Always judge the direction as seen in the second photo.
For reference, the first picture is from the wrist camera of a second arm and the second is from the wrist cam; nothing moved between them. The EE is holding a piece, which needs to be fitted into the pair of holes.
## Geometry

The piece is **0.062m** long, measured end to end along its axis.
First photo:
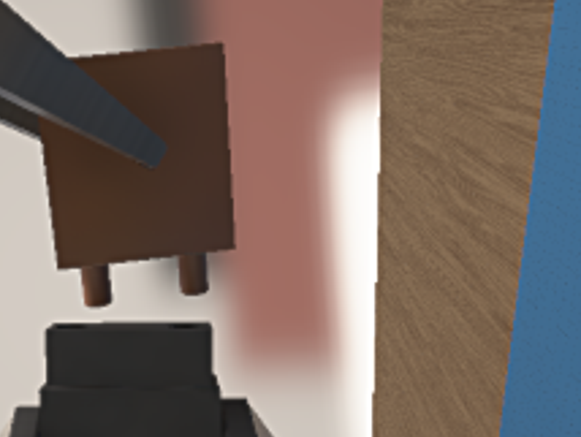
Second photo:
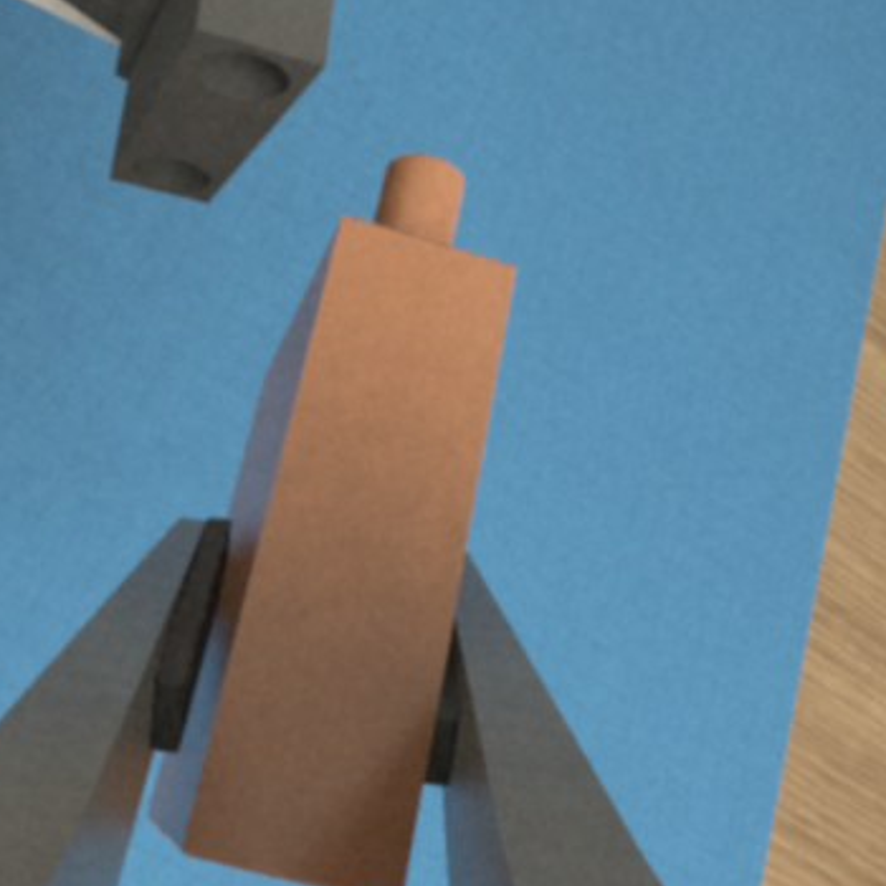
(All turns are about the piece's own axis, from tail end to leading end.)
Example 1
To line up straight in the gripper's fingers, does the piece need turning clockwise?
No
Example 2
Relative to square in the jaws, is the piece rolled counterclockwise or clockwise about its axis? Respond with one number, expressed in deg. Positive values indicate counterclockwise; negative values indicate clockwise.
-9
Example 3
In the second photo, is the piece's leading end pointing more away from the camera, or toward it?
Away
